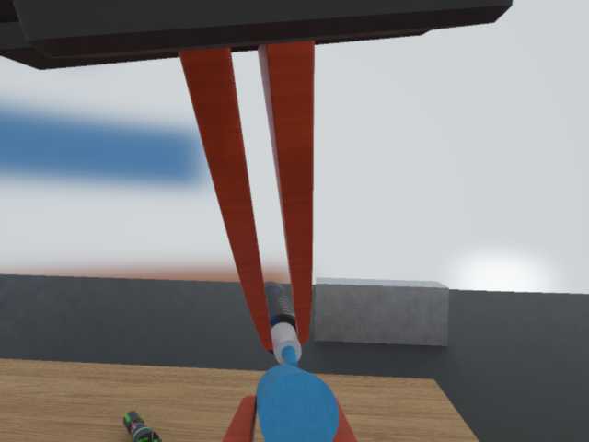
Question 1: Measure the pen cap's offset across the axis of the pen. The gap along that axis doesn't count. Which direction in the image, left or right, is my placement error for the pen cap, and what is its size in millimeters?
Left, 4.5 mm
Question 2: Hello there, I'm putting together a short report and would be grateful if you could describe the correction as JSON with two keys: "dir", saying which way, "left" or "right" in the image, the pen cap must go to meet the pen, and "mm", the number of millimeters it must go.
{"dir": "right", "mm": 4.5}
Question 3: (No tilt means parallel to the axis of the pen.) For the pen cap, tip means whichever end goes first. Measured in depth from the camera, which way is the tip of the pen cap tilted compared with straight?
Away from the camera
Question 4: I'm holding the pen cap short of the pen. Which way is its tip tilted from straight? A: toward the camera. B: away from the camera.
B
